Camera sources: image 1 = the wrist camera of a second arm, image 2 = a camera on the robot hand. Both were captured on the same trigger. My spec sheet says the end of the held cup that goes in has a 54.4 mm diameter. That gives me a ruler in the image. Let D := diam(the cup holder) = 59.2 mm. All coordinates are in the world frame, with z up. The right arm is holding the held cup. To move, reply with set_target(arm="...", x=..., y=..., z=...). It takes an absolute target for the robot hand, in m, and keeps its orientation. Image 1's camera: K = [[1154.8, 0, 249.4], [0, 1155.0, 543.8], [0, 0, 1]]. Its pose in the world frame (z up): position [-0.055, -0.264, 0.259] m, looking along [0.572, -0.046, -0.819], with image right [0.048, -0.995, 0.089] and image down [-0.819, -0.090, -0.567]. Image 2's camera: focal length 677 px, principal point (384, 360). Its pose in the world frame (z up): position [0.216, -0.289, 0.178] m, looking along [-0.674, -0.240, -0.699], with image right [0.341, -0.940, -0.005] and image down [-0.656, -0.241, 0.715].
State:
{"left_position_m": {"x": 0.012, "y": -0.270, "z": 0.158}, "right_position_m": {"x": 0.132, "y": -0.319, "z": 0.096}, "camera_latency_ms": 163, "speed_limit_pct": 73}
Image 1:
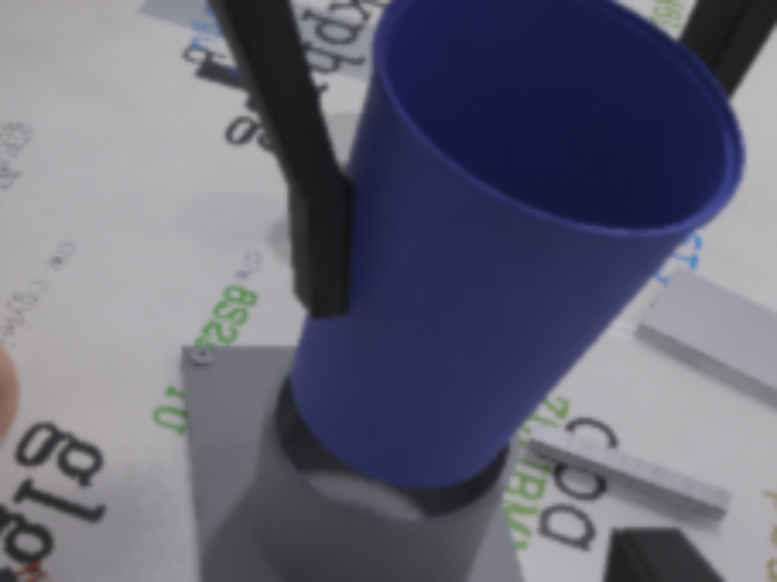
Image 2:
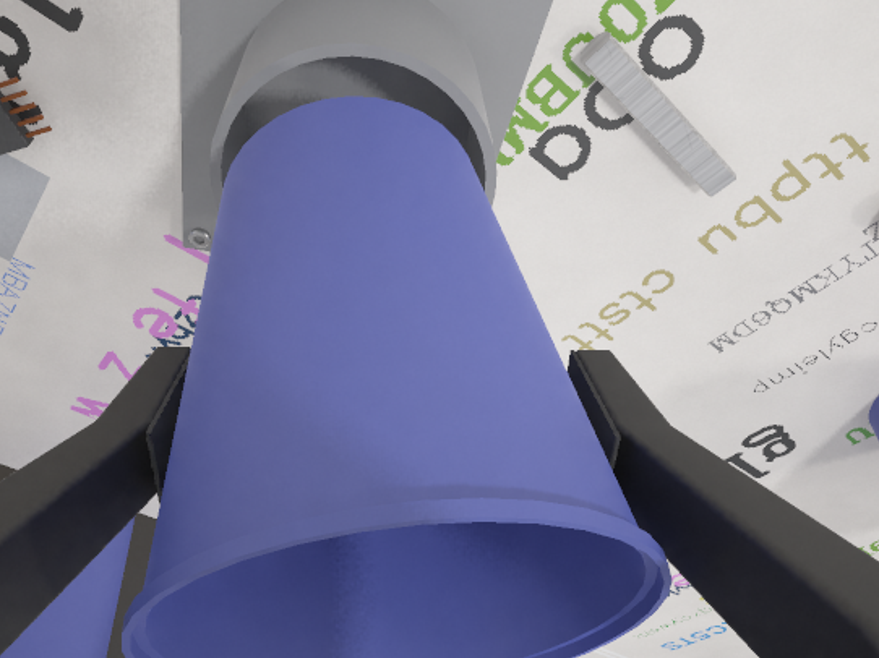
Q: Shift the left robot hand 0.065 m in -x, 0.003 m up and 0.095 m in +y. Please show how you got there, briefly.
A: Now at {"x": 0.012, "y": -0.270, "z": 0.158}
Move by {"x": -0.065, "y": 0.095, "z": 0.003}
x: 0.012 - 0.065 = -0.053
y: -0.270 + 0.095 = -0.175
z: 0.158 + 0.003 = 0.161
Final answer: set_target(arm="left", x=-0.053, y=-0.175, z=0.161)
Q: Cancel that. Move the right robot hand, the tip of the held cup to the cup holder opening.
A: set_target(arm="right", x=0.132, y=-0.319, z=0.086)
